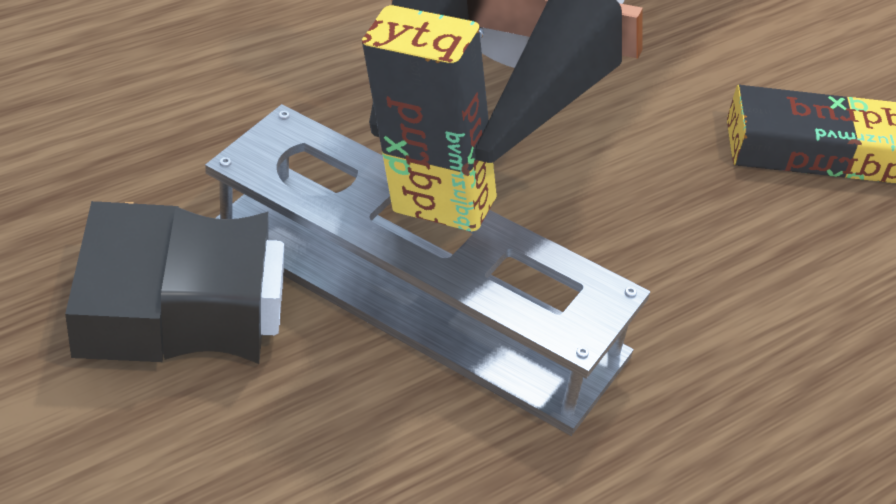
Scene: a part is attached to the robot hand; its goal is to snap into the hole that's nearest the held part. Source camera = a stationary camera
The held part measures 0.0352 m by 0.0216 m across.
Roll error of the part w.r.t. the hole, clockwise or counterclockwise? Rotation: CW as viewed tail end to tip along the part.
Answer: counterclockwise
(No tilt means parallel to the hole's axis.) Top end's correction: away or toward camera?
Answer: away
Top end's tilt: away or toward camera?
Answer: toward
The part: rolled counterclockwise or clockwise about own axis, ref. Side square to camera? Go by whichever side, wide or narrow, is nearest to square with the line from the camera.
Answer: clockwise
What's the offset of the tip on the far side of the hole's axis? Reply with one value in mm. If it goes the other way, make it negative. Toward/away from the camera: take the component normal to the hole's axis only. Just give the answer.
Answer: 2.3
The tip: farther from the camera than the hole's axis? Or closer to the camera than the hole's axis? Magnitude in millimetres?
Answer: farther, 2.3 mm
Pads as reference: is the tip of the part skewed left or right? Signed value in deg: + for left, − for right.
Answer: 0
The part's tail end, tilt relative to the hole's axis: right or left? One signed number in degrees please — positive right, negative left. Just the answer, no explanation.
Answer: -11
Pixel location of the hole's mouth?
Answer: (422, 222)
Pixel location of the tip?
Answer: (444, 202)
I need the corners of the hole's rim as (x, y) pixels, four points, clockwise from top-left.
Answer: (365, 218), (399, 186), (479, 227), (446, 260)
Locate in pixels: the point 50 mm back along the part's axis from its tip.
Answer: (430, 102)
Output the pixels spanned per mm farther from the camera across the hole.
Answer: 1.8
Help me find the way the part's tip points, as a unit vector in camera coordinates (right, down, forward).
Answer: [0.10, 0.67, 0.74]
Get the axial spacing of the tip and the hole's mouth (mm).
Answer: 9.8 mm
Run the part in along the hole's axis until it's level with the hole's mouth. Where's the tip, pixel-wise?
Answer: (441, 221)
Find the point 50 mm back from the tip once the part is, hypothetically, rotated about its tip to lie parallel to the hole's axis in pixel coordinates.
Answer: (458, 96)
